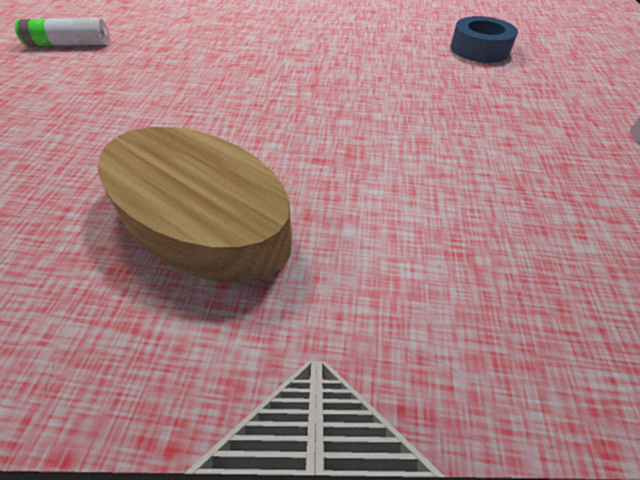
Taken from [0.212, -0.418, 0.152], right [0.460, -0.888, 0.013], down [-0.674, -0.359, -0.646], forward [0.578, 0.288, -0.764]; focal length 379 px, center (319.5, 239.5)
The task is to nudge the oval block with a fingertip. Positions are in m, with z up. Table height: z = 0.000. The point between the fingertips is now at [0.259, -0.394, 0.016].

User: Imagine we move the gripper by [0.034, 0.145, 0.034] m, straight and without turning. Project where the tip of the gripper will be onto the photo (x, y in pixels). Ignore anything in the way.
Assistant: [69, 130]

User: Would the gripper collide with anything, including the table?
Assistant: No

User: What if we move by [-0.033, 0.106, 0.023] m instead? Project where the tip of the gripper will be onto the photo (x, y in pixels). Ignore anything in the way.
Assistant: [2, 286]

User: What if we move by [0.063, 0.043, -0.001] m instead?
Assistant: [298, 217]
